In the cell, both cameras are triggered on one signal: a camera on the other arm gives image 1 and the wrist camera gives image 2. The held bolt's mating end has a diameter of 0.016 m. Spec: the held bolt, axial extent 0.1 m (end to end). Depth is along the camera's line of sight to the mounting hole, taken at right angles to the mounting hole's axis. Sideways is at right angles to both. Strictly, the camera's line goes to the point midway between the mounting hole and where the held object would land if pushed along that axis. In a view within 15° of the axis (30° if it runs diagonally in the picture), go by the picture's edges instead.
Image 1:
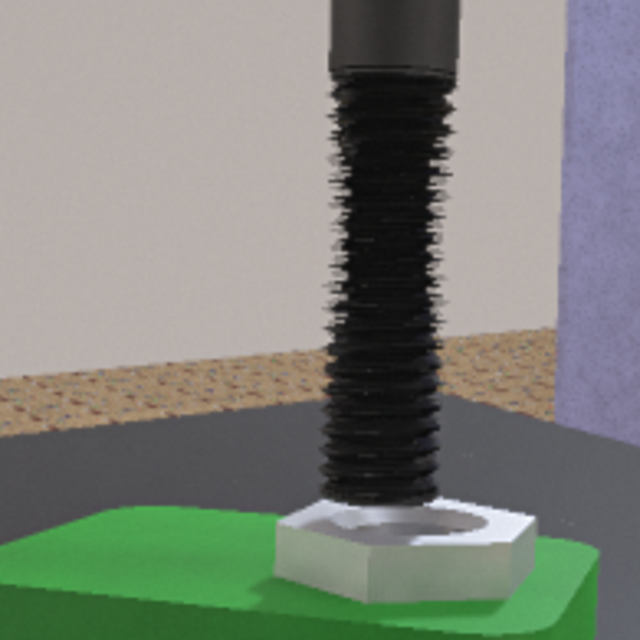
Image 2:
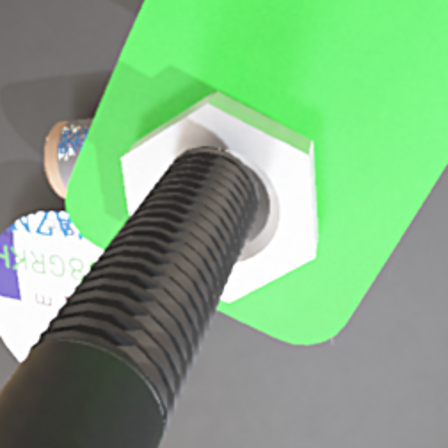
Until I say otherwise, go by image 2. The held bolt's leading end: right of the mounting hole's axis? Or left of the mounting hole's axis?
left

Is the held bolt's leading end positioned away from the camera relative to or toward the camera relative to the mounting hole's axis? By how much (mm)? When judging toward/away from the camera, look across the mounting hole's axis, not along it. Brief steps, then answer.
Image 2: tip at [211, 193], mounting hole at [217, 208]
Image 1: tip at [379, 496], mounting hole at [409, 519]
Let g be the gap along the axis, d the offset away from image 2's camera, and s the offset to the right in image 2
s ≈ -2.0 mm
In image 2 it looks -1.7 mm out along the axis: 0.46 g + 0.89 d + 0.02 s = -1.7
In image 1 it looks 2.9 mm out along the axis: 0.98 g - 0.05 d + 0.18 s = 2.9
Solving: g = 3.1 mm, d = -3.5 mm
So: toward, 3.5 mm

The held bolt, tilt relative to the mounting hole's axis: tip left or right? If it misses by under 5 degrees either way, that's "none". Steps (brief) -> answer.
Tip at [211, 193]
50 mm back along its center line: [94, 394]
If it were straight, that would be at [112, 397]
The difference has a component of 16.6 px left
At about 10.18 px/mm, that's 16.6 / 10.18 = 1.6 mm
Its tail end leans asin(1.6 / 50) = 2° that way, so its tip points right
So: none
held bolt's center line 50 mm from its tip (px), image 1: [392, 91]
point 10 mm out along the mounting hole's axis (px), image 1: [411, 443]
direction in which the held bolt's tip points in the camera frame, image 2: [0.04, -0.32, 0.95]
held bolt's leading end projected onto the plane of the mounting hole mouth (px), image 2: [215, 185]
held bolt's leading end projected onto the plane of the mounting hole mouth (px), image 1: [378, 520]

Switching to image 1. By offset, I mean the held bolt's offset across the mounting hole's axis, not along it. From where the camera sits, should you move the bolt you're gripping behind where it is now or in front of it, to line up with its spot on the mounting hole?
Behind

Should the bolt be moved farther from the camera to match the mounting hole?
Yes
